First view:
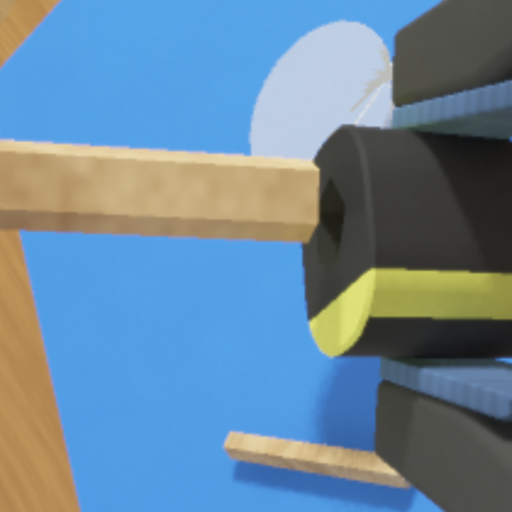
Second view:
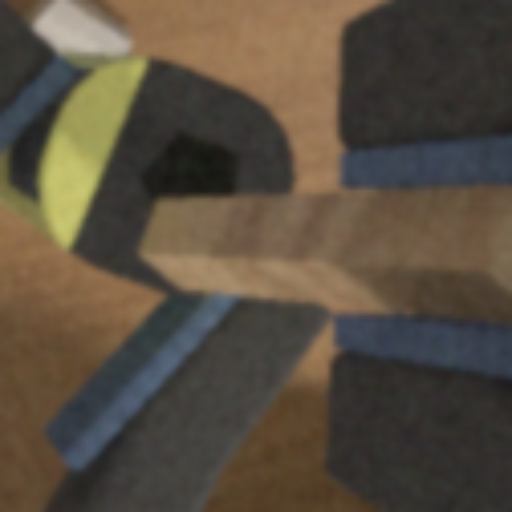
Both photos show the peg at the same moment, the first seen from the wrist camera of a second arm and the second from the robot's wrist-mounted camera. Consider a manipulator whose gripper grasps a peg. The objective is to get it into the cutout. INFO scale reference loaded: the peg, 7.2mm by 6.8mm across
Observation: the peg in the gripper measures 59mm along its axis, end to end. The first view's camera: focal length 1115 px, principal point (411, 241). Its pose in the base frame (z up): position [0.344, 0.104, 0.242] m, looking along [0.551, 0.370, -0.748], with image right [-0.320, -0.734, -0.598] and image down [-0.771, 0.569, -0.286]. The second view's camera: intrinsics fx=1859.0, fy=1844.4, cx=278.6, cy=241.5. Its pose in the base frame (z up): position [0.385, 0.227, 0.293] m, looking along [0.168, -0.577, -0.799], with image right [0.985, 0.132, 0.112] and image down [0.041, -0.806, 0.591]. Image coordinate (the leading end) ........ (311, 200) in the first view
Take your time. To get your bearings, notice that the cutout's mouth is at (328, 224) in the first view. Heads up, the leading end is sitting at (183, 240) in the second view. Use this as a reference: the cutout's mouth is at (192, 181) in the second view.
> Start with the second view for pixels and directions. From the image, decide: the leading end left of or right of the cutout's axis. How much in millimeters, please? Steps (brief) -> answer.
Leading end at (183, 240), cutout at (192, 181)
Gap along the axis ≈ 3.1 mm
Pushed straight in, it lands at (174, 236)
Its miss has a component of 18.5 px left
Scale that way ≈ 12.37 px/mm
Offset = 18.5 / 12.37 = 1.5 mm
Answer: 1.5 mm left

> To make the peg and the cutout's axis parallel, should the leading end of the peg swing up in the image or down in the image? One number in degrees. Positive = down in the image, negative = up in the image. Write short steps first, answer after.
Leading end at (183, 240)
50 mm back along its center line: (473, 248)
If it were straight, that would be at (394, 346)
The difference has a component of 94.2 px up in the image
At about 18.9 px/mm, that's 94.2 / 18.9 = 5.0 mm
Its back end leans asin(5.0 / 50) = 6° that way, so its leading end points down in the image
Answer: -6

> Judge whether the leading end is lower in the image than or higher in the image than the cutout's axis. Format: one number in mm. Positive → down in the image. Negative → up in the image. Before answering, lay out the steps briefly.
Leading end at (183, 240), cutout at (192, 181)
Gap along the axis ≈ 3.1 mm
Pushed straight in, it lands at (174, 236)
Its miss has a component of 53.9 px down in the image
Scale that way ≈ 12.5 px/mm
Offset = 53.9 / 12.5 = 4.3 mm
Answer: 4.3

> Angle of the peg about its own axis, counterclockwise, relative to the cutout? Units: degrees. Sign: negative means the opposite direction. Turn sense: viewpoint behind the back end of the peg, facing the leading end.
18

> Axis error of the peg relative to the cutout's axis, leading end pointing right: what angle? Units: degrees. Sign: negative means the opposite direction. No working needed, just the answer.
-5
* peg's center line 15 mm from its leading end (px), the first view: (129, 190)
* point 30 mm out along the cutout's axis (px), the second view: (298, 219)
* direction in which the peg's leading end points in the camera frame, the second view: [-0.35, -0.01, 0.94]
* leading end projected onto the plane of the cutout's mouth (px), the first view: (346, 202)

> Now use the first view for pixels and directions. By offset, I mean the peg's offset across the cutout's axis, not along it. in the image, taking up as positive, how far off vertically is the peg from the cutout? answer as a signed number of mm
+2.0 mm

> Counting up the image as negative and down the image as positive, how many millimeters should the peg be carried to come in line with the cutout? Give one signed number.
+2.0 mm
